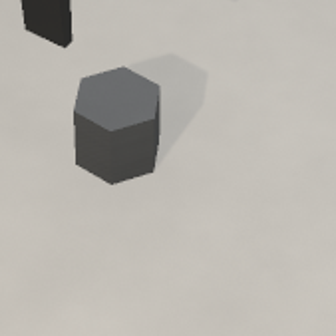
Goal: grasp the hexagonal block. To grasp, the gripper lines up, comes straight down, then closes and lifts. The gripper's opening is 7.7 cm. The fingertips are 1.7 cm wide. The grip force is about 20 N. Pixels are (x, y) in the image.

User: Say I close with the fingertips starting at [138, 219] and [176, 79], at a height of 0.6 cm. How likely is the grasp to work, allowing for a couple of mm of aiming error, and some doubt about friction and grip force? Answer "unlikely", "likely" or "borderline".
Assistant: borderline
